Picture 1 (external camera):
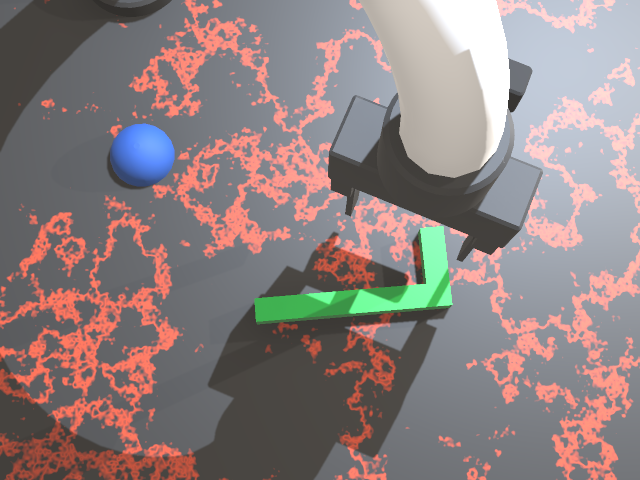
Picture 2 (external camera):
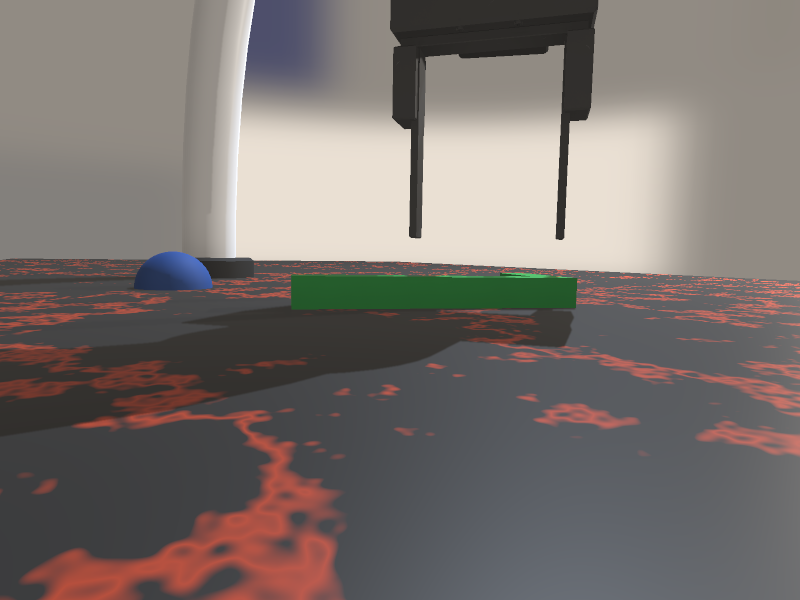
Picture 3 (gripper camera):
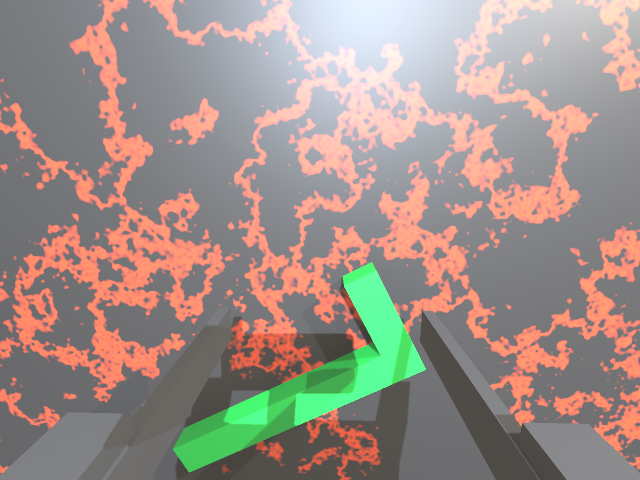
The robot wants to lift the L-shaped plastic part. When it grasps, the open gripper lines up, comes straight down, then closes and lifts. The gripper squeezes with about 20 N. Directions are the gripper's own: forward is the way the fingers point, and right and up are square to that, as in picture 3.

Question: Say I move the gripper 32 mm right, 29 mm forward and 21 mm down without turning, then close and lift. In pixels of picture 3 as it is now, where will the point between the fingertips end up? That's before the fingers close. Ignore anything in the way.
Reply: (381, 336)

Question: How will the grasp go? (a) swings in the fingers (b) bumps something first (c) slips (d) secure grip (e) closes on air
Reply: d
